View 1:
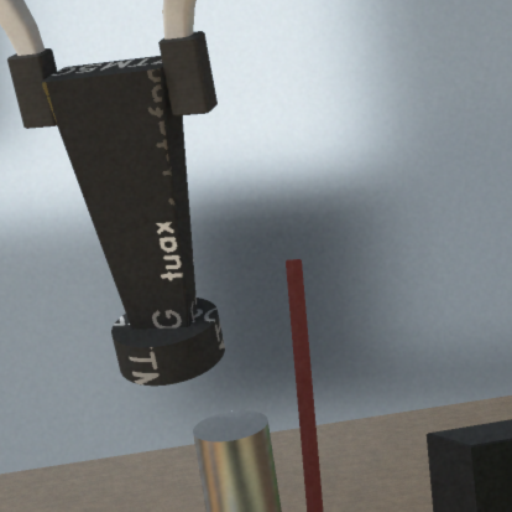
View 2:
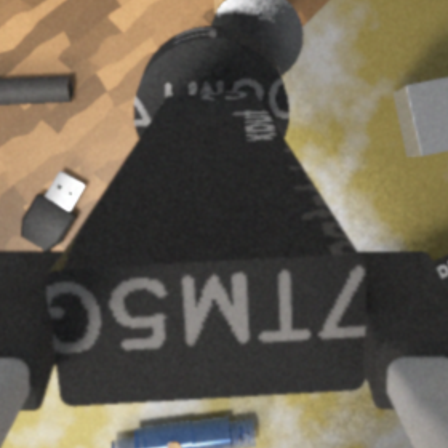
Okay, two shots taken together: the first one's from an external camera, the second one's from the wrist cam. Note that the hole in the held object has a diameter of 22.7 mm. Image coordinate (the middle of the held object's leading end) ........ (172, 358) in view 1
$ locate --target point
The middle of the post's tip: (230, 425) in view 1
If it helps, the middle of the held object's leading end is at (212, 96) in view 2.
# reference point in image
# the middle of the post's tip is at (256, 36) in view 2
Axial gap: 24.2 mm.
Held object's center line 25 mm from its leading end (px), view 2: (211, 139)
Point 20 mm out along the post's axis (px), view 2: (258, 42)
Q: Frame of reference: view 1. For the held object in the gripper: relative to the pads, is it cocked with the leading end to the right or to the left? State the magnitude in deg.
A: 0 deg
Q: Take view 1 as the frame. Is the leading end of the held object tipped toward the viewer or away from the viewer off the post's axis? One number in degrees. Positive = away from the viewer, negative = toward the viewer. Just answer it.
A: 9
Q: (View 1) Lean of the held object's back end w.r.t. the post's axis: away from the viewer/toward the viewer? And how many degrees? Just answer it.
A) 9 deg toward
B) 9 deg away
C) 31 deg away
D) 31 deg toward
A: A
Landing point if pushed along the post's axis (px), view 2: (215, 82)
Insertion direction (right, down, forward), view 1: [0.14, 0.97, 0.17]
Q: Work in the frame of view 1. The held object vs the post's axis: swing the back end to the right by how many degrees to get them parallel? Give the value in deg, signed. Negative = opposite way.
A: 2
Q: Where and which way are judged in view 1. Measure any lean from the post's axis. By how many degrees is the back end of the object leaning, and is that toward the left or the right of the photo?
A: 2°, toward the left.
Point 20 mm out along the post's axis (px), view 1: (219, 358)
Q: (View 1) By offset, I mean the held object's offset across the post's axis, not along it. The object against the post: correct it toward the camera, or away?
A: away
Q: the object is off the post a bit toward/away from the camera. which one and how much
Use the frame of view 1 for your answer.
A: toward, 6 mm
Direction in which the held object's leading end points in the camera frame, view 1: [0.16, 0.93, 0.33]
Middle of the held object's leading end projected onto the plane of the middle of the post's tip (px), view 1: (186, 441)
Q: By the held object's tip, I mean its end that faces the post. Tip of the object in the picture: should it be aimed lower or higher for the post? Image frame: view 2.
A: lower
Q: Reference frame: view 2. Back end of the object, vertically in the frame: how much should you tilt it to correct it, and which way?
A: 9°, up
